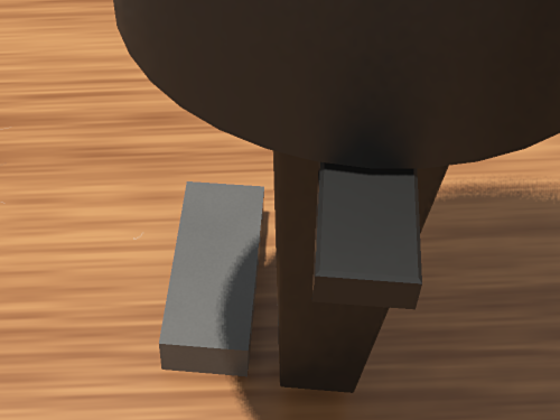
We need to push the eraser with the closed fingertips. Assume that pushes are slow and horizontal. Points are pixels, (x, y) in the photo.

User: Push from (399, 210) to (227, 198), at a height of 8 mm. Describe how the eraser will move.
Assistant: It slides, and turns counterclockwise by about 30° (seen from above).
